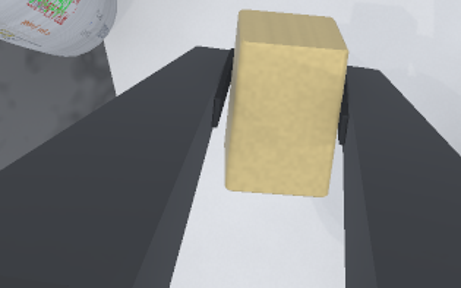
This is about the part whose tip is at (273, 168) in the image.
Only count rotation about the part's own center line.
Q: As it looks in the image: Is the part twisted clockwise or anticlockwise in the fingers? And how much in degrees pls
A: 8° anticlockwise

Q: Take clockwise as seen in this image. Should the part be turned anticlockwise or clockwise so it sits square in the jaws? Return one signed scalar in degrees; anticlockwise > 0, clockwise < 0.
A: -8

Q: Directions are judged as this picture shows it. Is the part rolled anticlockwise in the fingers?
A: Yes

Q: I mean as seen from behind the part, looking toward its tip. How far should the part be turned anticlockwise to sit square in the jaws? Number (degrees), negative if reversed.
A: -8
